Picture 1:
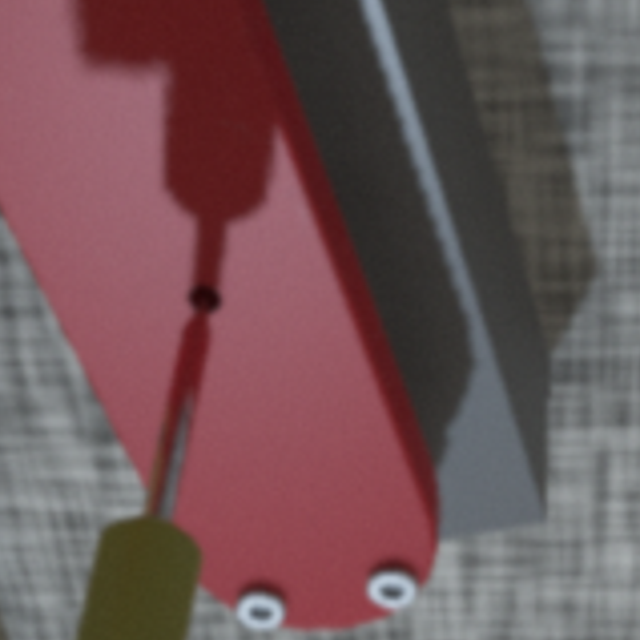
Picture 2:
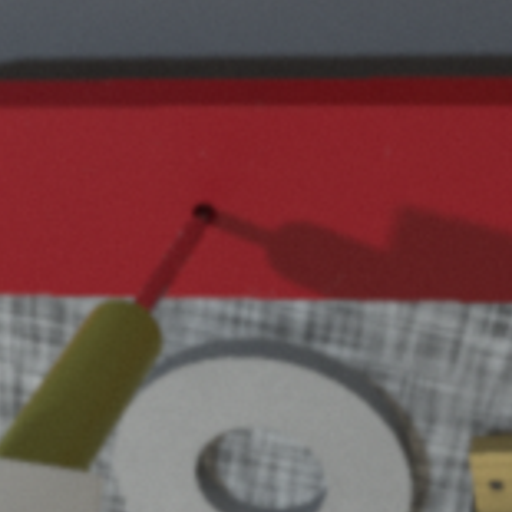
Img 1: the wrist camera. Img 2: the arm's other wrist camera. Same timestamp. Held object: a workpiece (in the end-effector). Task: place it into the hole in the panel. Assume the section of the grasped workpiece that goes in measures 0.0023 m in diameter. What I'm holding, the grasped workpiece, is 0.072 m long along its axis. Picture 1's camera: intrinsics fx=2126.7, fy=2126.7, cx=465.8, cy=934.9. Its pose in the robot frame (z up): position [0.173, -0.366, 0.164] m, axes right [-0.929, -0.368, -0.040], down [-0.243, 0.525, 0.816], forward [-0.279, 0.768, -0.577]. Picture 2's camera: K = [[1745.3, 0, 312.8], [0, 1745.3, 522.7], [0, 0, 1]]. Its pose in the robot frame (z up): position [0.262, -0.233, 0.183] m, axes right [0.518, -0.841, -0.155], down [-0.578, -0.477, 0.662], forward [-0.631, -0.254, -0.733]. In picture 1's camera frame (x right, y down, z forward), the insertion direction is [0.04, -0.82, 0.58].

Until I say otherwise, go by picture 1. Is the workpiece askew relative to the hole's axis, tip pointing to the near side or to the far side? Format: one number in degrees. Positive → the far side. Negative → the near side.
-7

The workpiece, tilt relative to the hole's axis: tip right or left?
right

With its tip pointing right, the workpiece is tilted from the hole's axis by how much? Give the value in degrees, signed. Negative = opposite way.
2
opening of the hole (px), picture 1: [204, 299]
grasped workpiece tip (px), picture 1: [203, 300]
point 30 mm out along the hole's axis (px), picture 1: [158, 570]
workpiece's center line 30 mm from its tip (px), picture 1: [139, 603]
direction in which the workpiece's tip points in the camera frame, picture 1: [0.10, -0.87, 0.48]
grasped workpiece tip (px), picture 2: [204, 214]
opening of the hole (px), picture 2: [205, 214]
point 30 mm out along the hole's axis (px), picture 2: [141, 384]
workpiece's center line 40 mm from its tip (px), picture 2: [69, 418]
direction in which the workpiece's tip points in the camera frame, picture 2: [0.25, -0.59, 0.77]
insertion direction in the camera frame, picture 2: [0.15, -0.66, 0.73]
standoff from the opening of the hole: 0 mm
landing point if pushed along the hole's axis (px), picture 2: [204, 213]
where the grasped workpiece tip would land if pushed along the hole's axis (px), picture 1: [204, 299]

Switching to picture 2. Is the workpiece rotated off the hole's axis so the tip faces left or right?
right

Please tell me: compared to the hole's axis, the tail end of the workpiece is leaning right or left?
left

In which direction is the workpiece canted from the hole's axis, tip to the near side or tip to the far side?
far side

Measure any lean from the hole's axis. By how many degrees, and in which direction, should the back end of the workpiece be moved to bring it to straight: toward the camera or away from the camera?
2°, away from the camera
